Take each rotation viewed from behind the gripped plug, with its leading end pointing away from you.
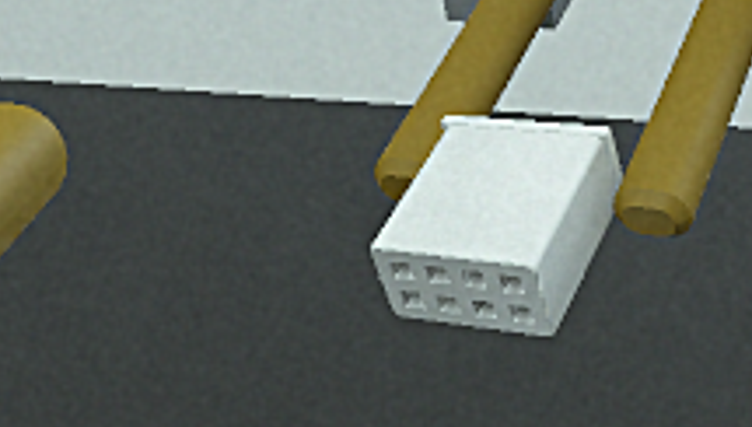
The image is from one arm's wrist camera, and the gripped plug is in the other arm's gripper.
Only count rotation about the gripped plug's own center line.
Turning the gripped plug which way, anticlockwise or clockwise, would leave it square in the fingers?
anticlockwise
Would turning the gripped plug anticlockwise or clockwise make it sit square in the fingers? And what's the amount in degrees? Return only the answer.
anticlockwise, 4 degrees
